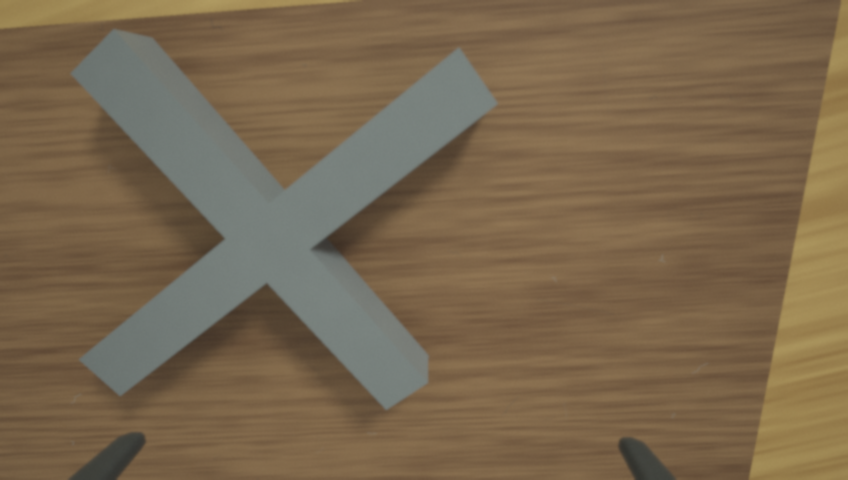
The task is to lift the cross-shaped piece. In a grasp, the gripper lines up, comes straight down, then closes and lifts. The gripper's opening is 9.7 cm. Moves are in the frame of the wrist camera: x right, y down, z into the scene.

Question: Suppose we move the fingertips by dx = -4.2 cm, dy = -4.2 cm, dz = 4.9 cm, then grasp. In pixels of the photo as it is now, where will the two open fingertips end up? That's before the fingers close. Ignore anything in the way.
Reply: (111, 236) and (417, 237)

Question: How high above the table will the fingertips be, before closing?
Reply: 1.4 cm

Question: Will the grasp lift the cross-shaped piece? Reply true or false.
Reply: true
